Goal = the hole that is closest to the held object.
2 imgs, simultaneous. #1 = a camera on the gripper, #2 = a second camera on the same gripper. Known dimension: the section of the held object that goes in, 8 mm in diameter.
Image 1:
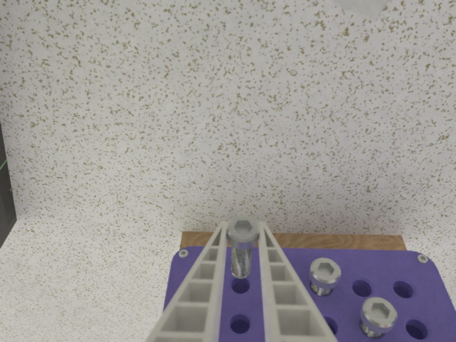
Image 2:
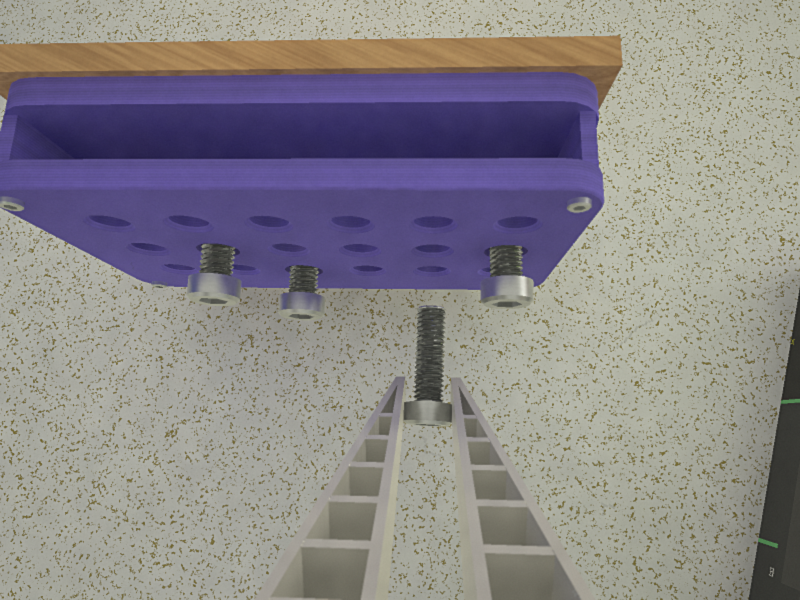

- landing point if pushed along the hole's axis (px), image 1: [240, 283]
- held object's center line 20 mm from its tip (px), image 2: [428, 383]
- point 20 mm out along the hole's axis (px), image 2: [431, 344]
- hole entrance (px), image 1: [240, 283]
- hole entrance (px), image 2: [431, 271]
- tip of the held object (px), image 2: [431, 308]

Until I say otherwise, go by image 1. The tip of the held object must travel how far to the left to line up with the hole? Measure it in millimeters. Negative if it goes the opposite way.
0.0

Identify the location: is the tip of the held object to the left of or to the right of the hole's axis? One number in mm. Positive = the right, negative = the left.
0.0

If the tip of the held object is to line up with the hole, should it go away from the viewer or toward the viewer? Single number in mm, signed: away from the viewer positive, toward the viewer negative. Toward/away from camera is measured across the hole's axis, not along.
0.0
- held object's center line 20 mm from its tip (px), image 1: [242, 243]

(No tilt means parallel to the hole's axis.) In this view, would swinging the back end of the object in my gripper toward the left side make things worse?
No

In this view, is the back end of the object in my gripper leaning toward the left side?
No
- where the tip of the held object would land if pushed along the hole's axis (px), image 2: [431, 271]
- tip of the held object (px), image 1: [240, 270]
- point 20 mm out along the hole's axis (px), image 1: [240, 257]

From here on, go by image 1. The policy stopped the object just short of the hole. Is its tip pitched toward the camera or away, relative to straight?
Its tip is pitched away from the camera.

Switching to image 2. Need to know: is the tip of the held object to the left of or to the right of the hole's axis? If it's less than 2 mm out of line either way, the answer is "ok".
ok
